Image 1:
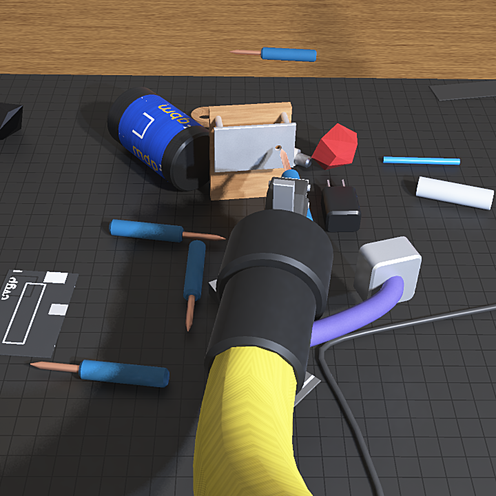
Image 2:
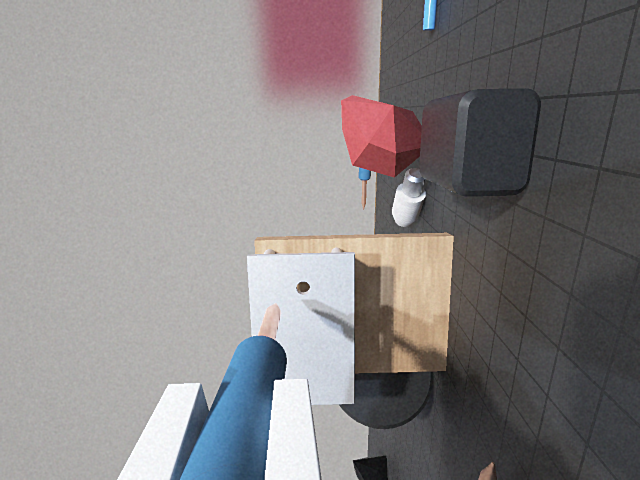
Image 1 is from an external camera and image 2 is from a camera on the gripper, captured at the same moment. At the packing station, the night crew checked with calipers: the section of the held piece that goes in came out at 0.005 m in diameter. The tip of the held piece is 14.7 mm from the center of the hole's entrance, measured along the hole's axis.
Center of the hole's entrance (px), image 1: (278, 148)
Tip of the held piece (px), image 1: (281, 149)
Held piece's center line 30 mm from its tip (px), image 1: (288, 171)
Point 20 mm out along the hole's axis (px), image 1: (282, 162)
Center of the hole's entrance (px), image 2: (303, 288)
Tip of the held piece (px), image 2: (275, 303)
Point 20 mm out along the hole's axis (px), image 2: (301, 308)
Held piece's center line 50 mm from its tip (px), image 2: (250, 394)
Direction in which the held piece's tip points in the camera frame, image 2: [-0.01, -0.20, 0.98]
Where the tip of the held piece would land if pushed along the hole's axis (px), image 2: (279, 289)
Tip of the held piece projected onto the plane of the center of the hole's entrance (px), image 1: (278, 138)

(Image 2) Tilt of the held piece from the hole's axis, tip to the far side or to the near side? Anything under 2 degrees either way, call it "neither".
neither

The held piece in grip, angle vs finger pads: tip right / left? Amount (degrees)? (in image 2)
0 degrees

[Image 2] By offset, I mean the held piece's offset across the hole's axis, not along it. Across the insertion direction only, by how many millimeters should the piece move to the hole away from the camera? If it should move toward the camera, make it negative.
-2 mm

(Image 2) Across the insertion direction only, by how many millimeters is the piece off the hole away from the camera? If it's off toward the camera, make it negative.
+2 mm

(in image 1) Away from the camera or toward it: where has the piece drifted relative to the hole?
Toward it

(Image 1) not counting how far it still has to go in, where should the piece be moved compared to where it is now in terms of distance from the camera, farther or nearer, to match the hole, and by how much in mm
farther, 9 mm
